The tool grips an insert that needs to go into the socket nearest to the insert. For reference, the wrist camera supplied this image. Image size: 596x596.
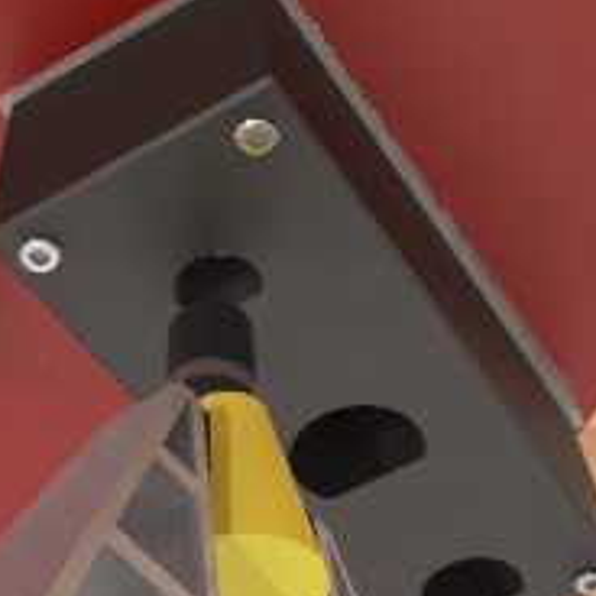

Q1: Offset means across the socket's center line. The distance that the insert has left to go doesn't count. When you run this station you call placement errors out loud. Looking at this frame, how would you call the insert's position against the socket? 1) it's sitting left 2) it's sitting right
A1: 1
